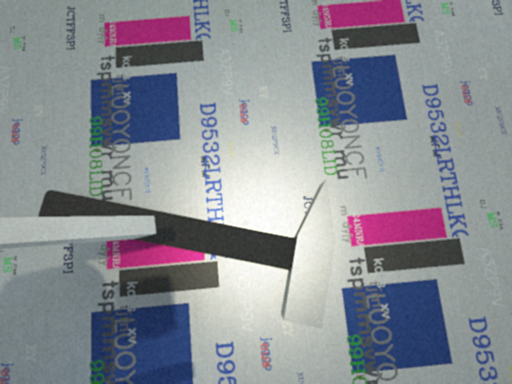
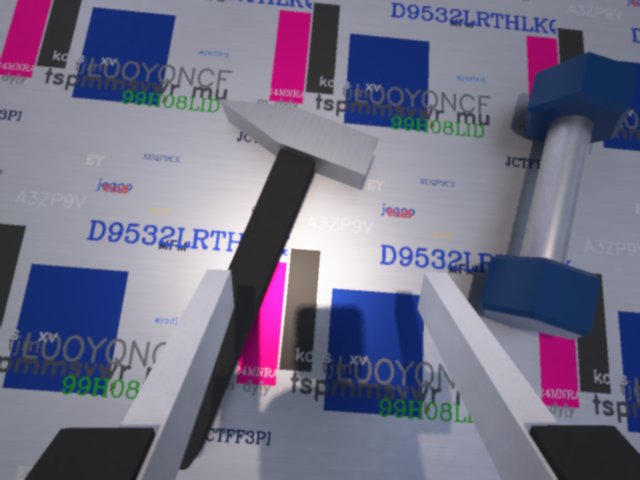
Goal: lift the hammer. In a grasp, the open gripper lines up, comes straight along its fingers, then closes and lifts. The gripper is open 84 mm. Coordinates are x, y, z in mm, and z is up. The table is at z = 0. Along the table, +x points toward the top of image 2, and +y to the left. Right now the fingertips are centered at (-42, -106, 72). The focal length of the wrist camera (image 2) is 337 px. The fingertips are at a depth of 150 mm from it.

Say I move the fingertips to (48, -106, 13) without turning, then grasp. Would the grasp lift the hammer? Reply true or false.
true

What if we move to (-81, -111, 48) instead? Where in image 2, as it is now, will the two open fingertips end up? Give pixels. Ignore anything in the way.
(249, 370) and (417, 371)

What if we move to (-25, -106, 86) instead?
(227, 244) and (429, 247)

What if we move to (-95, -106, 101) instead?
(206, 448) and (458, 446)

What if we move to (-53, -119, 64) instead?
(264, 313) and (443, 314)
